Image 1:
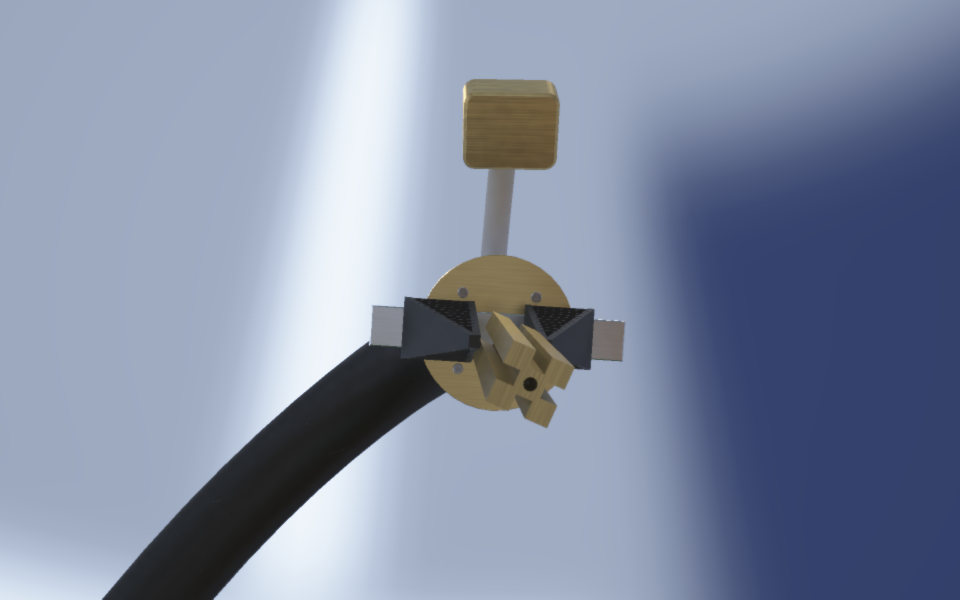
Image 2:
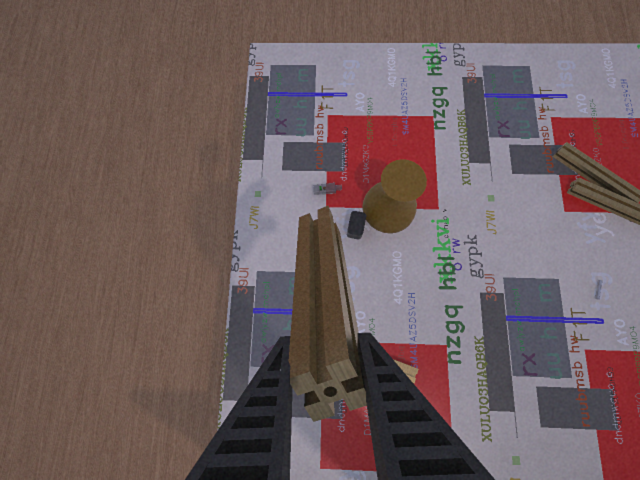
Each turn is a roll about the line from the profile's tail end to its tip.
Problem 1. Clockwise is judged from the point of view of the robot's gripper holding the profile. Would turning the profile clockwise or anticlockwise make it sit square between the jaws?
Clockwise

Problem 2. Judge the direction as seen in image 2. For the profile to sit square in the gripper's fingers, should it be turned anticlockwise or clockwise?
Clockwise

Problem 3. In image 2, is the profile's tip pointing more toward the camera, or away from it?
Away
